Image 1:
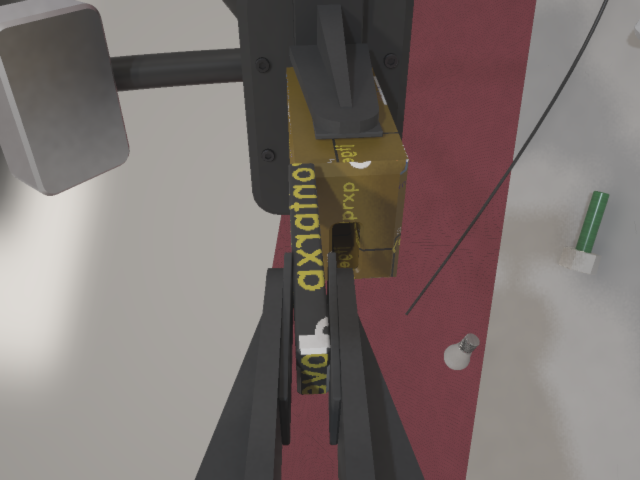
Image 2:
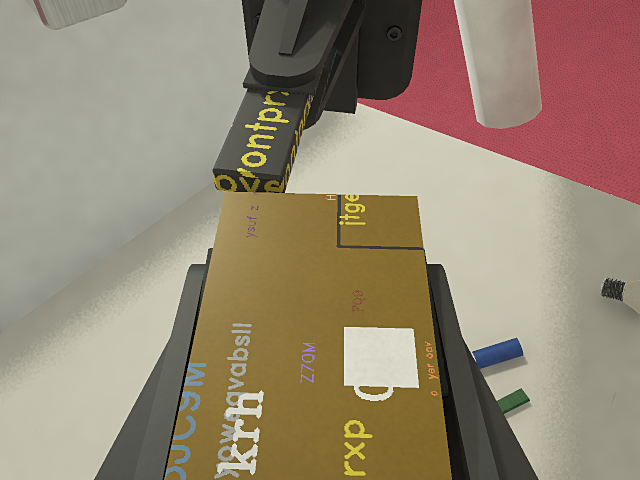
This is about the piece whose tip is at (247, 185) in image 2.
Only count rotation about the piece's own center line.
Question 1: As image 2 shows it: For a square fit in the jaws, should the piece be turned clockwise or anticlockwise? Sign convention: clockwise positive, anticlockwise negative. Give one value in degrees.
0

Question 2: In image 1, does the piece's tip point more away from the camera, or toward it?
away
